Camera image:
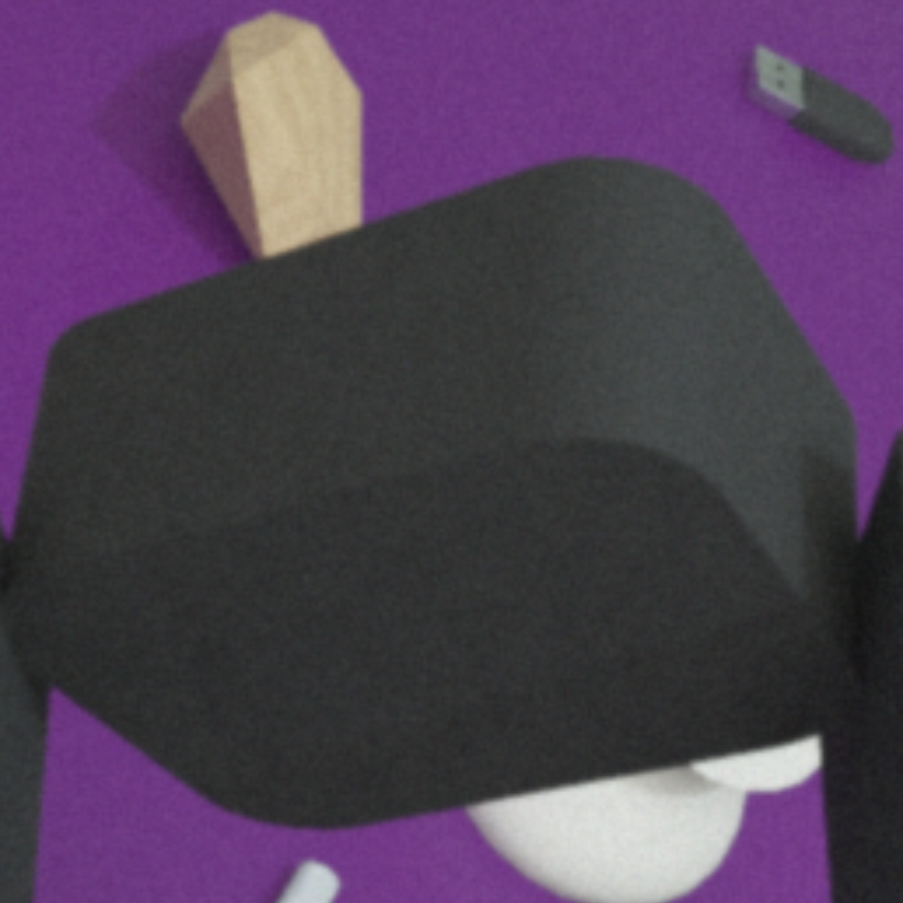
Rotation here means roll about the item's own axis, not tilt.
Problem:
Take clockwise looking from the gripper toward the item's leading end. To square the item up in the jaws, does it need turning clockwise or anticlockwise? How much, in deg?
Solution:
30 deg clockwise
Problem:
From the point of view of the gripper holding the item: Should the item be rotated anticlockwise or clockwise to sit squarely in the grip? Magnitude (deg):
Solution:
30 deg clockwise
